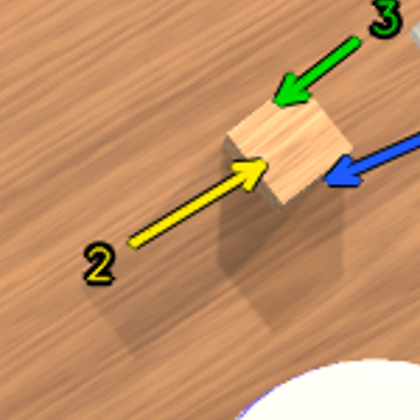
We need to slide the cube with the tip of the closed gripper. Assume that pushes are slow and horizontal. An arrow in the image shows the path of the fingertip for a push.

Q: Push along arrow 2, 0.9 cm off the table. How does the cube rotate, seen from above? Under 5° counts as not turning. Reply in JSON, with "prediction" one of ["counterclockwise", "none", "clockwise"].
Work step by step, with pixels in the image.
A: The push goes from (133, 243) to (260, 165).
In the image, it goes mostly right.
The center of mass is at (286, 147).
The push's line passes through the center of mass.
Pushing right, through the center of mass, slides it with almost no turn.
Answer: {"prediction": "none"}
